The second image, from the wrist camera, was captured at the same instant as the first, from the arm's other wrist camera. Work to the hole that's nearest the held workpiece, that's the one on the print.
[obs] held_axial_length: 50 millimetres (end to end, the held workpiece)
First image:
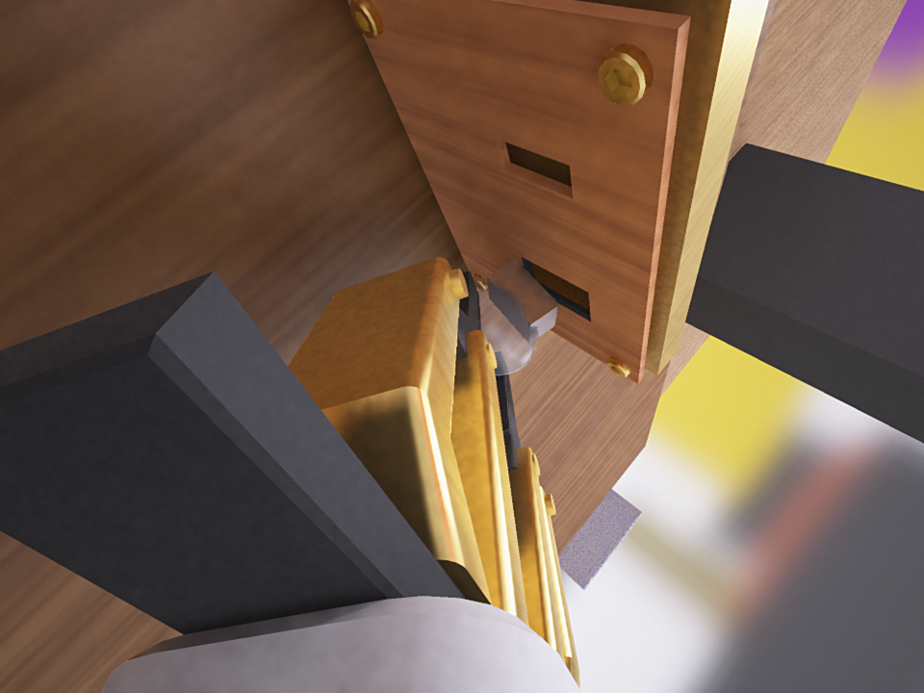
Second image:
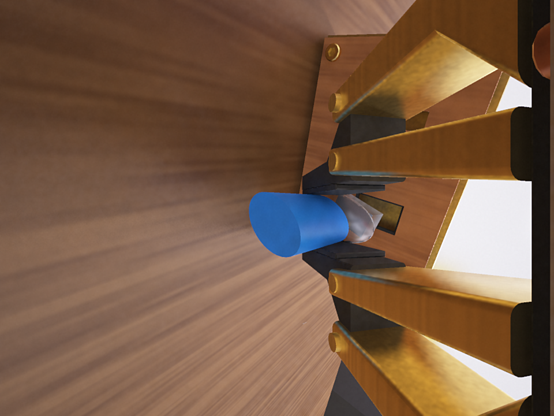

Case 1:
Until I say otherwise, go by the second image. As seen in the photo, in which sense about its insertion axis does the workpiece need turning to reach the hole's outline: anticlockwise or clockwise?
anticlockwise

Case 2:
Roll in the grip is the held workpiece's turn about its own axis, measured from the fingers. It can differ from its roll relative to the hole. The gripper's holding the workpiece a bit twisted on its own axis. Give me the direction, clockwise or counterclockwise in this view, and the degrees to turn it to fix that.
Counterclockwise, 30.3°

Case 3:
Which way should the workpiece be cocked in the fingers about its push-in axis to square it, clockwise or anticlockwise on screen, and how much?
anticlockwise, 30.3°

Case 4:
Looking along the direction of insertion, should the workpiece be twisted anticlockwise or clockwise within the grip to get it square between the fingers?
anticlockwise

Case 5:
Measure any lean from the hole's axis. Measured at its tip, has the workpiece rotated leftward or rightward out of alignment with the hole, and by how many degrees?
Rightward, 10.3°

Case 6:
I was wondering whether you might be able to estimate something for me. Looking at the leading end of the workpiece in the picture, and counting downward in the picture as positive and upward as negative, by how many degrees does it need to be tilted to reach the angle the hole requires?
-8.3°

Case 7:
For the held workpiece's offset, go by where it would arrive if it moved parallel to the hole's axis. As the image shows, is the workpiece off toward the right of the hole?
No

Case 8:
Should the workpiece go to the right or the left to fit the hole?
It should go to the right.
